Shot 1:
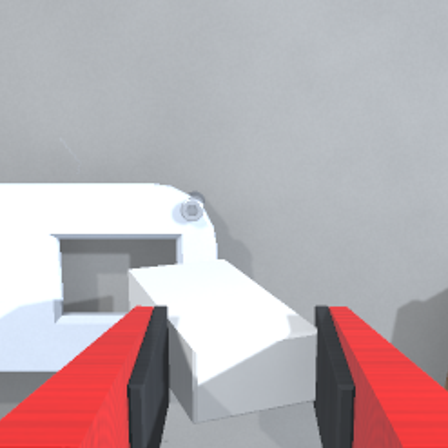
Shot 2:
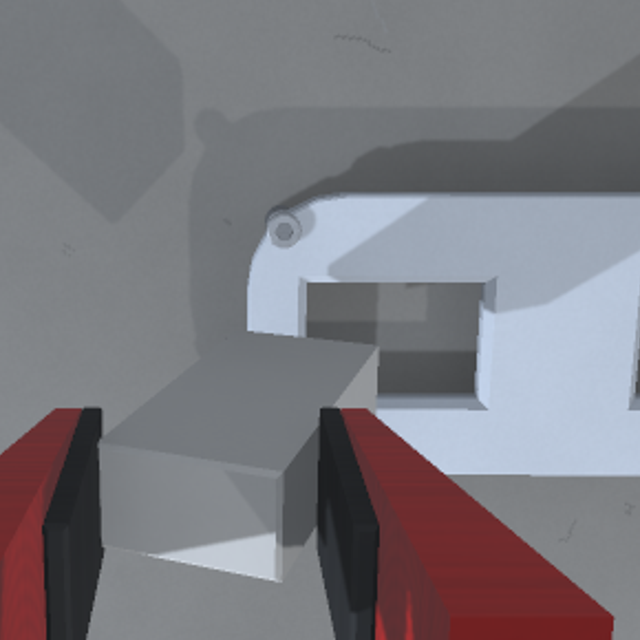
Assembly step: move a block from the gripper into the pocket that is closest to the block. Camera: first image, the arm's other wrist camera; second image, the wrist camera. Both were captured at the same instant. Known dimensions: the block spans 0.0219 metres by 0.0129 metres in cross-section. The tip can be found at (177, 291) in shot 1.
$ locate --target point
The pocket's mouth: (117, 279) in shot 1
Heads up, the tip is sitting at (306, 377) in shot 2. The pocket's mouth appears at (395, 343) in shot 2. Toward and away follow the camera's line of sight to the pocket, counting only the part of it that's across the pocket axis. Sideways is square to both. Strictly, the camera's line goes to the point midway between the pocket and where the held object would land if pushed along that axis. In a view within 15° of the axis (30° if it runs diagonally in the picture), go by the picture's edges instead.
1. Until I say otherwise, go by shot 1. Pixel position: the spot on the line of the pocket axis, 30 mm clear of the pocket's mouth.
(91, 327)
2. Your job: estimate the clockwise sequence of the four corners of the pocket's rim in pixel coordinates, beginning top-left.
(55, 240), (176, 240), (177, 318), (60, 318)
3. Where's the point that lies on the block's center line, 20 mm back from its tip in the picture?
(205, 321)
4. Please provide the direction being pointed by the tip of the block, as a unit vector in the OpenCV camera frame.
[-0.36, -0.20, 0.91]
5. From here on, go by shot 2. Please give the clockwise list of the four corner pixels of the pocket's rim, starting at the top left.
(307, 284), (487, 284), (480, 401), (305, 401)
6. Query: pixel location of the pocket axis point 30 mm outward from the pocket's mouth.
(433, 409)
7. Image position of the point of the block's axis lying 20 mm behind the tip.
(263, 424)
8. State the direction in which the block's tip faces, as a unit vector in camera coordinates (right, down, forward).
[0.37, -0.23, 0.90]
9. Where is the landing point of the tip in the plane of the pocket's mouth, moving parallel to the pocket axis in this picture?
(299, 352)
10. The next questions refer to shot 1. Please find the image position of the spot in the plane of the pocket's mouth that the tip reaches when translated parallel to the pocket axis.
(181, 274)
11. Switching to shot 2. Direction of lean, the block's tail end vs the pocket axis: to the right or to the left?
Left
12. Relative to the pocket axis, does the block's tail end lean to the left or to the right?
Left
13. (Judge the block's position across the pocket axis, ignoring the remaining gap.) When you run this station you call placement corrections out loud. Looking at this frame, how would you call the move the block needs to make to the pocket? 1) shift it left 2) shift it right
2
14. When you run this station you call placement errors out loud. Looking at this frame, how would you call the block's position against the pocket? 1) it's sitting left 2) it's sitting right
1
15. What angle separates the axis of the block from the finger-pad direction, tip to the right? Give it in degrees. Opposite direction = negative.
+21
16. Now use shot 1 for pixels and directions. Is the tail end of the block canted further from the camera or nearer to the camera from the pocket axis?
Nearer
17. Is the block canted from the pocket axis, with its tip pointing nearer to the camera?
No
